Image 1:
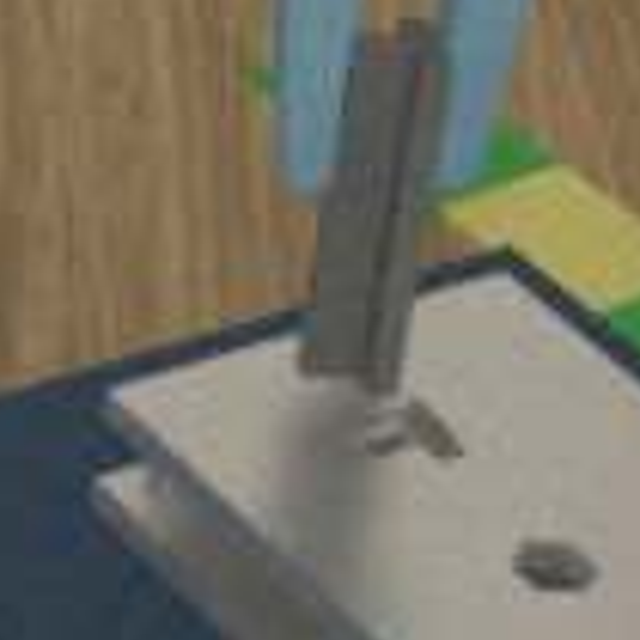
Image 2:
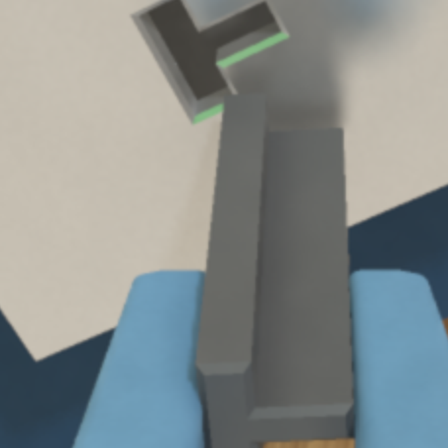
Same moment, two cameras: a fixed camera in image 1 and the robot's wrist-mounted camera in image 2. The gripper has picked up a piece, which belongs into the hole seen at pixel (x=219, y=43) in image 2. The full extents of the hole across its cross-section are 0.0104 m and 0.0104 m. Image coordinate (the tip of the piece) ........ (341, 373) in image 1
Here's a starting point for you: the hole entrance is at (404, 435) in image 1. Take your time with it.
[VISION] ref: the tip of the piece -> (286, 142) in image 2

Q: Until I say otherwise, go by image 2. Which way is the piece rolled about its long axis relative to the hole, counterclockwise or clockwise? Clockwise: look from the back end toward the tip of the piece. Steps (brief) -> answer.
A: Across its tip, its midline runs from (235, 145) to (337, 139)
Matched to the hole, that would run from (240, 163) to (332, 121)
So it's rolled about 23° clockwise
Answer: Clockwise
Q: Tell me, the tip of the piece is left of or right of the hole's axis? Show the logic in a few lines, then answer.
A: Tip at (286, 142), hole at (219, 43)
Gap along the axis ≈ 2.5 mm
Pushed straight in, it lands at (286, 130)
Its miss has a component of 73.2 px right
Scale that way ≈ 11.45 px/mm
Offset = 73.2 / 11.45 = 6.4 mm
Answer: Right
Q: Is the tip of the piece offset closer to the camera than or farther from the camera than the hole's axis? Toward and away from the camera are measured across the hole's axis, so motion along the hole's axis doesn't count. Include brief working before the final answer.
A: Image 2: tip at (286, 142), hole at (219, 43)
Image 1: tip at (341, 373), hole at (404, 435)
Let g be the gap along the axis, d the offset away from image 2's camera, and s the offset to the right in image 2
s ≈ 6.4 mm
In image 2 it looks 7.7 mm out along the axis: 0.37 g + 0.93 d - 0.05 s = 7.7
In image 1 it looks 5.5 mm out along the axis: 0.82 g + 0.55 d - 0.13 s = 5.5
Solving: g = 2.6 mm, d = 7.6 mm
Answer: Farther
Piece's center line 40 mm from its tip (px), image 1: (392, 70)
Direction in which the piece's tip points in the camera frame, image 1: [-0.06, 0.88, 0.47]
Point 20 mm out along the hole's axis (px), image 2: (207, 143)
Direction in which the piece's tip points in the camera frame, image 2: [0.03, -0.55, 0.84]
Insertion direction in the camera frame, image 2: [0.03, -0.55, 0.84]
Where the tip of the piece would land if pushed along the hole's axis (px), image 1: (338, 391)
